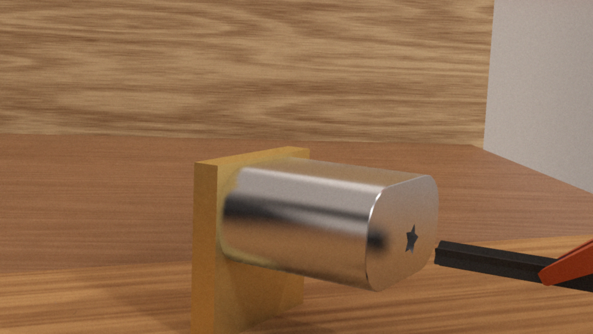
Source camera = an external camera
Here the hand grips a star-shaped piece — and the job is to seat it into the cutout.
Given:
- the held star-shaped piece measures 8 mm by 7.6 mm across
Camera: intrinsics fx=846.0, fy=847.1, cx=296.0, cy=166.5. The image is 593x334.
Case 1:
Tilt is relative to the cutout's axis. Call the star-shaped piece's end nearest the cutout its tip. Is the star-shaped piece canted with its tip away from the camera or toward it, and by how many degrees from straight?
Tip toward the camera, 2°
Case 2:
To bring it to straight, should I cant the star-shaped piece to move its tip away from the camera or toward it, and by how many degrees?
Tip away from the camera, 2°
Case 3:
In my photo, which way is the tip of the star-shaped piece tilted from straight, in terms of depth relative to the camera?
Toward the camera
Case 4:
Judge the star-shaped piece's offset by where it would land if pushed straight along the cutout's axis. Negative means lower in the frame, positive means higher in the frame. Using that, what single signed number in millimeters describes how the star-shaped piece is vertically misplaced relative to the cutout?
-3 mm
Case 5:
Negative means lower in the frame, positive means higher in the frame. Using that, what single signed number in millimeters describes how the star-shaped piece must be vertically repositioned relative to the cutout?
+3 mm
